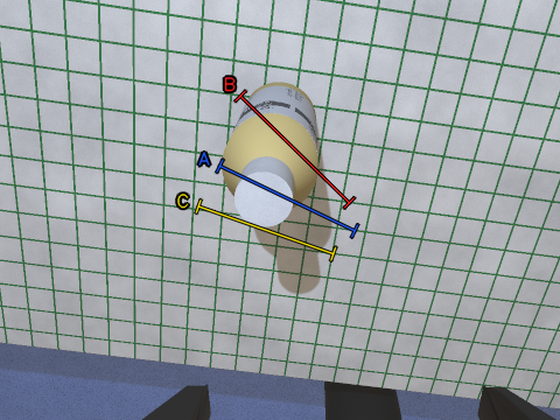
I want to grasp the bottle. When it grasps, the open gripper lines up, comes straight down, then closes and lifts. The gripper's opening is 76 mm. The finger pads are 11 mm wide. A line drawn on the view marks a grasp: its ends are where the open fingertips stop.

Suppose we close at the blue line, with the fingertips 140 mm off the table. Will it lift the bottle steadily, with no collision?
Yes
